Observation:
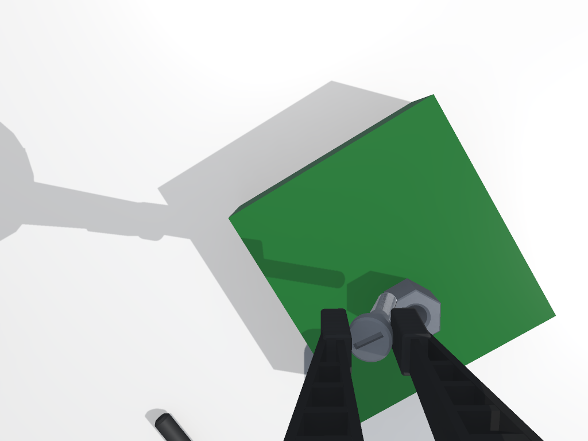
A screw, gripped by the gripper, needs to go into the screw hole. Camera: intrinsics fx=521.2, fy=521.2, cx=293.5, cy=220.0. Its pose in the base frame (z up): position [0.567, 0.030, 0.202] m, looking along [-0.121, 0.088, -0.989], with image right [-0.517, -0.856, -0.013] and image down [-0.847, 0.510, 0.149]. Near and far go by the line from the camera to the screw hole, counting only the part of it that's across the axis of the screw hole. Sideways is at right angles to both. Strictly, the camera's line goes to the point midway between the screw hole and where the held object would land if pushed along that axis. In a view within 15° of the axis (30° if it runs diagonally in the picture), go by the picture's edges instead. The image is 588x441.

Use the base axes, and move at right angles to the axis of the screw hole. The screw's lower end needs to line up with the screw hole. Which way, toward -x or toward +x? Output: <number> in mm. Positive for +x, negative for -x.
-9.4
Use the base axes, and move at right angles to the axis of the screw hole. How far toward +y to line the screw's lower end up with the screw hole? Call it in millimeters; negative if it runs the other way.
-4.9
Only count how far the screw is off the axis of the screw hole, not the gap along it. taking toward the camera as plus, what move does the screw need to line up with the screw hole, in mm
-9.4 mm
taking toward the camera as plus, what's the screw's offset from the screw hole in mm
+9.4 mm
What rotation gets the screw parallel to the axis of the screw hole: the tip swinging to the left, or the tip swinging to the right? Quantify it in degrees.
left, 14°
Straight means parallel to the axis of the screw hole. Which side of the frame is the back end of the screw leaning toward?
Left
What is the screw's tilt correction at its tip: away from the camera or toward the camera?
The tip needs 10° toward the camera.
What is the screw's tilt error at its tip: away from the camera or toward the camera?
The tip is off by 10° away from the camera.
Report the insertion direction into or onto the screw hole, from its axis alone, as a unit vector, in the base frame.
[0.00, 0.00, -1.00]
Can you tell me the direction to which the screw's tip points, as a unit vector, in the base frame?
[-0.16, -0.24, -0.96]
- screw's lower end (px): [387, 301]
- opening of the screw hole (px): [415, 317]
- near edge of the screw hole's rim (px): [409, 307]
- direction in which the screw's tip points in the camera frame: [0.30, -0.13, 0.94]
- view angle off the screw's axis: 18°
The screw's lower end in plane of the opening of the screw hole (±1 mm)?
yes
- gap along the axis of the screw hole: 0.9 mm
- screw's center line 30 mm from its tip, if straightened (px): [407, 337]
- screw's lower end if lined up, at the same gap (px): [416, 318]
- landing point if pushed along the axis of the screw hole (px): [386, 300]
